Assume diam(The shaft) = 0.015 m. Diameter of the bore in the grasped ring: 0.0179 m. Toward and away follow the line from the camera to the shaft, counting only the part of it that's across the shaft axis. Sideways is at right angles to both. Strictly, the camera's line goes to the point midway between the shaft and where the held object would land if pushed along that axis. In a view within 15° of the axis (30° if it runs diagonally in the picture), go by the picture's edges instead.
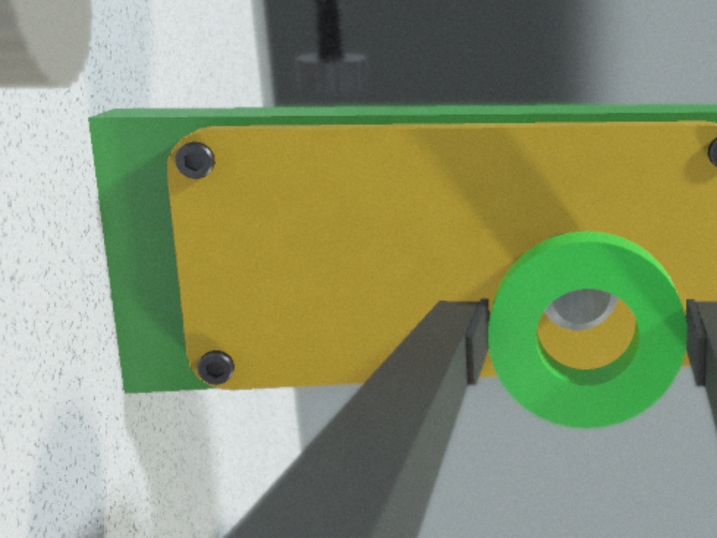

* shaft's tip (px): [581, 295]
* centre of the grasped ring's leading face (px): [586, 323]
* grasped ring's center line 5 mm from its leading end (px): [587, 333]
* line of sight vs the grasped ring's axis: 20 degrees
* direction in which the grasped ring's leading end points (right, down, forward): [-0.01, -0.28, 0.96]
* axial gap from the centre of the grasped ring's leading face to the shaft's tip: 4.7 mm
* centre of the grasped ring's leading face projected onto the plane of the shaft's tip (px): [581, 314]
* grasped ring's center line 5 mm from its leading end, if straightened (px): [591, 332]
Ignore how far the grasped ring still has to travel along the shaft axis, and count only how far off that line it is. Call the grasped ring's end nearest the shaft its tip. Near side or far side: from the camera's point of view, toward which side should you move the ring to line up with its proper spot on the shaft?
Near side
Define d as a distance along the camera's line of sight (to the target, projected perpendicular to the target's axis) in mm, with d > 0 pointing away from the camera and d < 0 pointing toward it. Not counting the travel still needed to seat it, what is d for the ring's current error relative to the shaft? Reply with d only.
3.2
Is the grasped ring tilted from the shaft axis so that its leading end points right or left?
right
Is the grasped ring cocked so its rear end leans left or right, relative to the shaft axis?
left
